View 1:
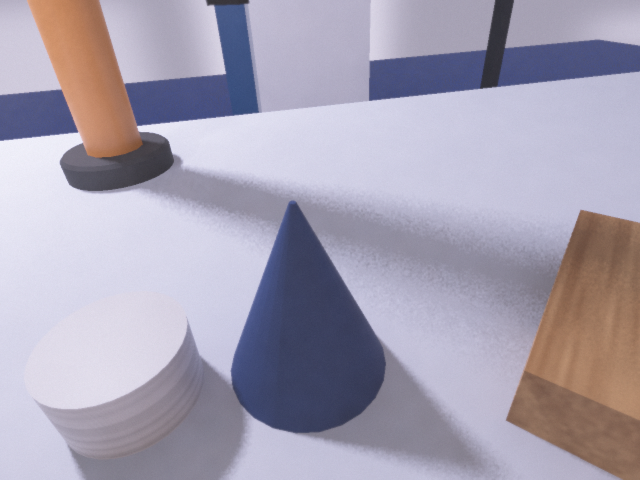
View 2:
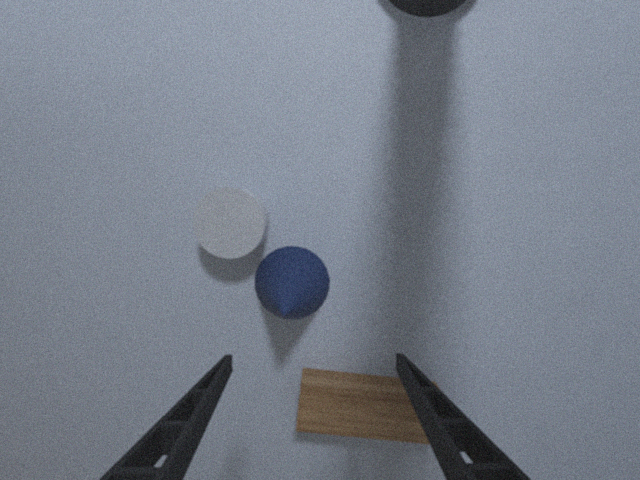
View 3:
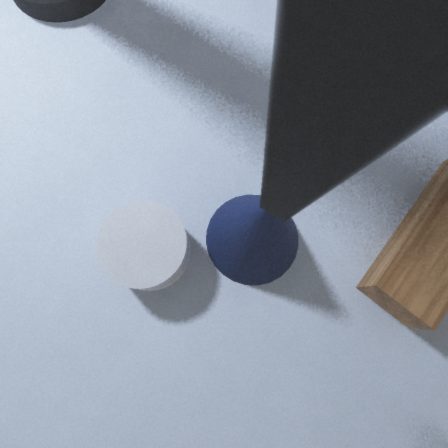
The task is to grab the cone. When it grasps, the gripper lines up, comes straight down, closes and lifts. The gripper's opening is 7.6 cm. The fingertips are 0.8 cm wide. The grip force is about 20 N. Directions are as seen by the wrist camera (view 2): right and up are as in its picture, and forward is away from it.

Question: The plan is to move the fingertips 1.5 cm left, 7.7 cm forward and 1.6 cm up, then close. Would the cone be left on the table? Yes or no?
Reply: No
